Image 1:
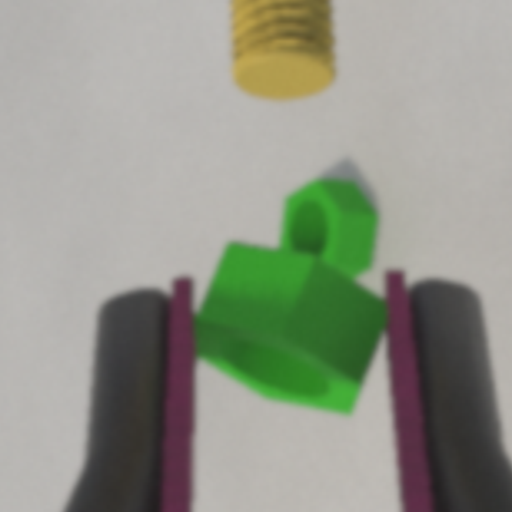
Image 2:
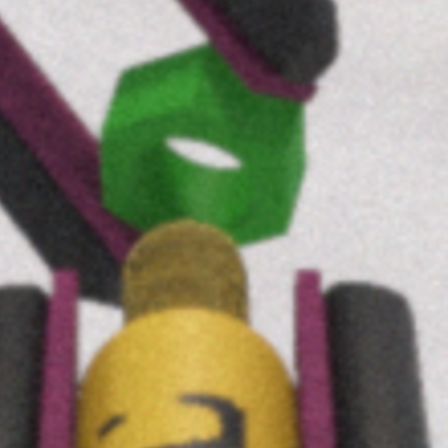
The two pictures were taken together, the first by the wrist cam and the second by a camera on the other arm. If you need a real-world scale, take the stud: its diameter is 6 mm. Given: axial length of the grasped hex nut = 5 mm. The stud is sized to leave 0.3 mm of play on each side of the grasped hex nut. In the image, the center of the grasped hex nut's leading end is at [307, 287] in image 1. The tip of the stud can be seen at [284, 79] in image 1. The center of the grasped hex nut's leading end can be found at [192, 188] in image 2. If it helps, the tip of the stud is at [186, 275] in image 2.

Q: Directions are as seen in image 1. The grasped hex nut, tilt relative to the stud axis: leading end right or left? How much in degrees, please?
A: Right, 23 deg
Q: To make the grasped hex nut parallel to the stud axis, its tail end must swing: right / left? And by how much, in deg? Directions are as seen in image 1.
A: Right, 23 deg
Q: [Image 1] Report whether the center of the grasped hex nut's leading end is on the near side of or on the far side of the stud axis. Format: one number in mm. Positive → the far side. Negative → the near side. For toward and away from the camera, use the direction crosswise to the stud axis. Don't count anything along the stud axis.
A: 1
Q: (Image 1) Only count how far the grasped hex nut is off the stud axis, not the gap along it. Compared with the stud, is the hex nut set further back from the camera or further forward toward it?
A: Further back
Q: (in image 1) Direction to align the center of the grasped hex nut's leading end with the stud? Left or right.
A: Left
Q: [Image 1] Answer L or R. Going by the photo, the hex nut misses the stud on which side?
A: R
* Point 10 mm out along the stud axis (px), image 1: [290, 244]
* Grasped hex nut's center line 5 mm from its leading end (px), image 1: [274, 367]
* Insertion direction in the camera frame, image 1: [-0.04, -0.94, 0.35]
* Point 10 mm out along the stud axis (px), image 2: [185, 183]
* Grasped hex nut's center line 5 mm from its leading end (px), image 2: [214, 121]
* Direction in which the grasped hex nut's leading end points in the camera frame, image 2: [-0.21, 0.69, -0.69]
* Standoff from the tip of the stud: 12 mm
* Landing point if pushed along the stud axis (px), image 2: [194, 300]
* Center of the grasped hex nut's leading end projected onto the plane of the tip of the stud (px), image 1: [300, 87]
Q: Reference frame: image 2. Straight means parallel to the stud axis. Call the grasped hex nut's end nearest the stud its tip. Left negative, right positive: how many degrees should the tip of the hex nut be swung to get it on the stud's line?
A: 13°
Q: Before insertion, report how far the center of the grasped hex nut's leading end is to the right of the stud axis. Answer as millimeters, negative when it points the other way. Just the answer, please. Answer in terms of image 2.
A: 0
